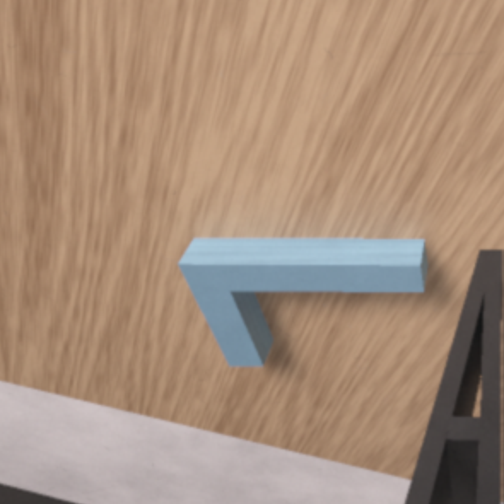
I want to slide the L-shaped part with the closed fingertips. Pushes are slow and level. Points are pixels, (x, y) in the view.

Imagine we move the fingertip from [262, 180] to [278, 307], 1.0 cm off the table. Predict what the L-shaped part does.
It slides along with almost no turn.
